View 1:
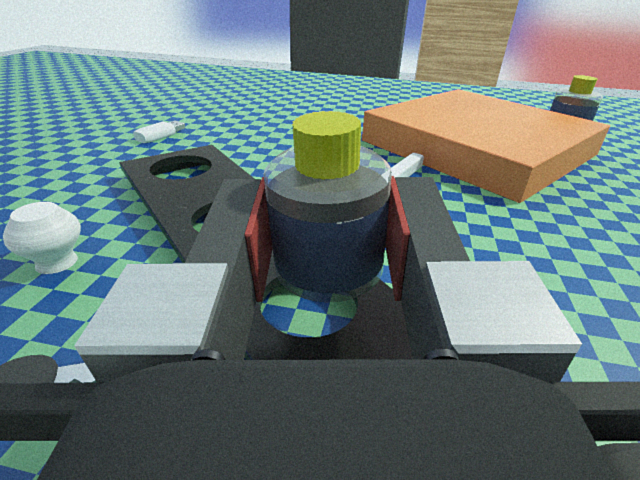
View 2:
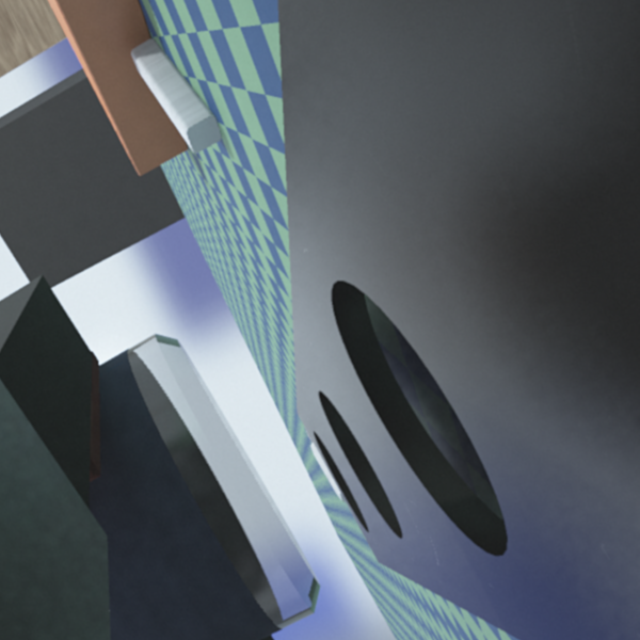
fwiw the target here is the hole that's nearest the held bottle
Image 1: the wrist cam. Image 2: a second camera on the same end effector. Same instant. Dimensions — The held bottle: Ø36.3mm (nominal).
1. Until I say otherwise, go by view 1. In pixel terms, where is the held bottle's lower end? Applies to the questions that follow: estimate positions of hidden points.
(329, 267)
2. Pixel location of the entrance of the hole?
(309, 299)
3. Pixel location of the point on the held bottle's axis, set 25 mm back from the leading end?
(328, 204)
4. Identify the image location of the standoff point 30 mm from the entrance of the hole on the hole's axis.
(310, 233)
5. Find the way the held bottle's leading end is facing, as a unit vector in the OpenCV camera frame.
[0.02, 0.81, 0.59]
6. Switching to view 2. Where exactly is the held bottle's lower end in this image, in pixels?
(245, 454)
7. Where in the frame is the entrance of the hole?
(405, 411)
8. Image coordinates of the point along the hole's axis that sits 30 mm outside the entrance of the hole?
(191, 505)
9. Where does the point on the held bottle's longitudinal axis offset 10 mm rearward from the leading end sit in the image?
(172, 493)
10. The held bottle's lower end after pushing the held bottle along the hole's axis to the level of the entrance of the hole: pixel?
(407, 381)
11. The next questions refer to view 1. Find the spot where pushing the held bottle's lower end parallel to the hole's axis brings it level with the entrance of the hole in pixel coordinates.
(327, 311)
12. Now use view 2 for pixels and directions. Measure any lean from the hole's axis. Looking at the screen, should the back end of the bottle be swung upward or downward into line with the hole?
upward
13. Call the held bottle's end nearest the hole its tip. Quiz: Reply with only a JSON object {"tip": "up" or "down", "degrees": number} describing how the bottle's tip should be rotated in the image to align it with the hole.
{"tip": "down", "degrees": 4}
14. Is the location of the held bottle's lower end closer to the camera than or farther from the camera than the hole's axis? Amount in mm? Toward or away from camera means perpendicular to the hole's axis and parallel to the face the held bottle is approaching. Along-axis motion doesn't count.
8.5 mm closer
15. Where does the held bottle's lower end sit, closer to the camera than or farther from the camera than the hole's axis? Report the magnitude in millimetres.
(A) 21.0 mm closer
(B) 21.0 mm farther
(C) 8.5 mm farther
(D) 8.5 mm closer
D
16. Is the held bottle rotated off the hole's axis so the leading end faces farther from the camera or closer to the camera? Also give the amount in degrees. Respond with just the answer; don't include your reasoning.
1° farther
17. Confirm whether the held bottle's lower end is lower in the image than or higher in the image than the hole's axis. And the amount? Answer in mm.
3.0 mm higher
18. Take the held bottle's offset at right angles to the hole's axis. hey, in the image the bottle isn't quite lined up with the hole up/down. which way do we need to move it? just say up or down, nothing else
down
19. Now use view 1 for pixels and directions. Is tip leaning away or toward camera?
away
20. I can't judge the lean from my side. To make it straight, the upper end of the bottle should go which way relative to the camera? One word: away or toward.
away
